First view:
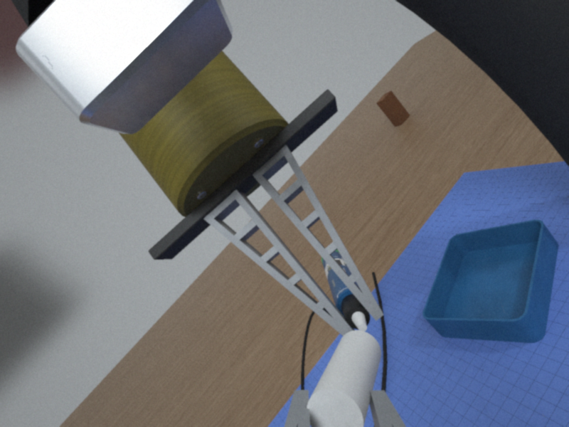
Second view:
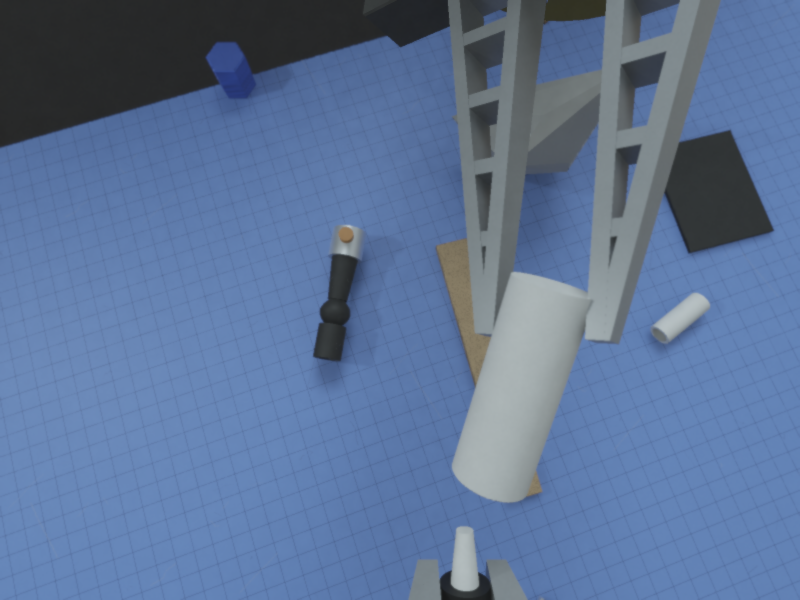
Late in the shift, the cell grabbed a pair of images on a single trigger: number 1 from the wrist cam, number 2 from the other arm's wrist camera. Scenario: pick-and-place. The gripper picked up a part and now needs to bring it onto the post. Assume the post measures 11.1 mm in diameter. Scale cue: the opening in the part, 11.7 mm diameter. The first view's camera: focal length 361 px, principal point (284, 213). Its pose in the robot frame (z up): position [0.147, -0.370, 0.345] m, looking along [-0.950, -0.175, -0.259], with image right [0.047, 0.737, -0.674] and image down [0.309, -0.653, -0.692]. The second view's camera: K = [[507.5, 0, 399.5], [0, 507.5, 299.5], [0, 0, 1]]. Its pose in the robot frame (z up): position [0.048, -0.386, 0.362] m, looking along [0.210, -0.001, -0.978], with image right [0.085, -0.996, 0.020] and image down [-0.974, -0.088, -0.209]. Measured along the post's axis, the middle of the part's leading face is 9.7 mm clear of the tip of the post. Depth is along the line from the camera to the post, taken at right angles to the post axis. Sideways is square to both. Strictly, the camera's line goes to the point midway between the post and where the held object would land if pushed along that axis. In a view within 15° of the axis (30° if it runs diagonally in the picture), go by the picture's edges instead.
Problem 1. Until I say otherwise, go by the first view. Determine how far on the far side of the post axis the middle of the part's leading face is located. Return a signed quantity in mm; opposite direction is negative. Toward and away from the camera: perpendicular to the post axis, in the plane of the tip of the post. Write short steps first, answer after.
The first view: leading end at (359, 350), post at (362, 327)
The second view: leading end at (489, 478), post at (464, 530)
Let g be the gap along the axis, d the offset away from the first view's camera, and s the offset to the right in the first view
s ≈ -4.2 mm
In the first view it looks 6.9 mm out along the axis: 0.41 g + 0.91 d + 0.03 s = 6.9
In the second view it looks 9.8 mm out along the axis: 0.9 g + 0.42 d + 0.09 s = 9.8
Solving: g = 9.8 mm, d = 3.3 mm
So: 3.3
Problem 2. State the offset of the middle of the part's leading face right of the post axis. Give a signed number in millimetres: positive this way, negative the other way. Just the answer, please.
-4.2
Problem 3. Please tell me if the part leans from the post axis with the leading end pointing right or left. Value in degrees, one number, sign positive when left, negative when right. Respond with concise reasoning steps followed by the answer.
Leading end at (359, 350)
30 mm back along its center line: (342, 394)
If it were straight, that would be at (377, 398)
The difference has a component of 31.3 px left
At about 3.41 px/mm, that's 31.3 / 3.41 = 9.2 mm
Its back end leans asin(9.2 / 30) = 18° that way, so its leading end points right
So: -18
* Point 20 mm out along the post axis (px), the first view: (373, 351)
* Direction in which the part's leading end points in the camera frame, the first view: [0.36, -0.09, 0.93]
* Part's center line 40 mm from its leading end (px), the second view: (551, 288)
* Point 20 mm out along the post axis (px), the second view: (464, 429)
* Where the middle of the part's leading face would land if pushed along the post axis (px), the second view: (489, 526)
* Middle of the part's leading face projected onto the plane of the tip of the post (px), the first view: (355, 339)
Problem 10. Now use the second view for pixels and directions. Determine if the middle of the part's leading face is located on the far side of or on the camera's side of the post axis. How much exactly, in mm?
Far side, 2.5 mm
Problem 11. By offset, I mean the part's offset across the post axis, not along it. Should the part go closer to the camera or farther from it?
Closer
